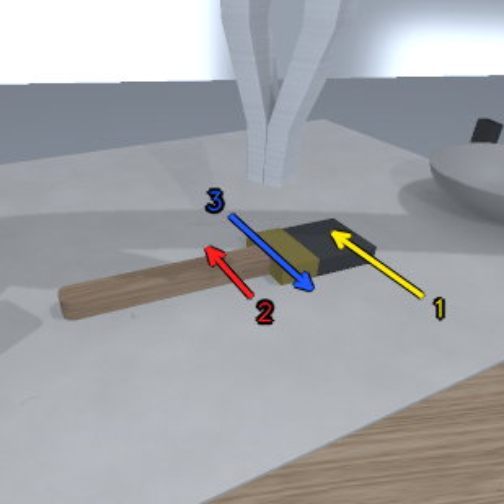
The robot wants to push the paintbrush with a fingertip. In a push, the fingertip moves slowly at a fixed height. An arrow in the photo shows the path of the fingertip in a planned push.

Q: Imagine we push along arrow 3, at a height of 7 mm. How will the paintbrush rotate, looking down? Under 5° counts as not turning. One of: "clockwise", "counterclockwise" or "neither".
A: clockwise
